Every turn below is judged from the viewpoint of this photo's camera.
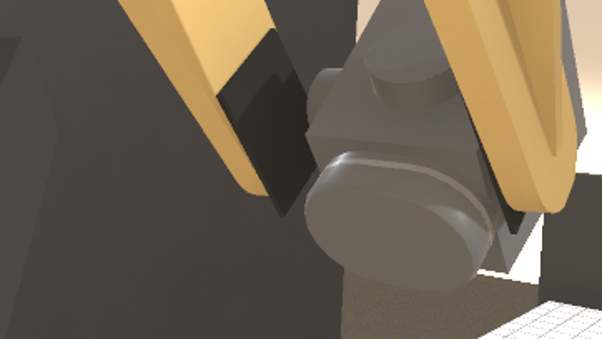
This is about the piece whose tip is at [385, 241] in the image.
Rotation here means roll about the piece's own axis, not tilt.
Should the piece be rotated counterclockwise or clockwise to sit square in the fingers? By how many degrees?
4° counterclockwise
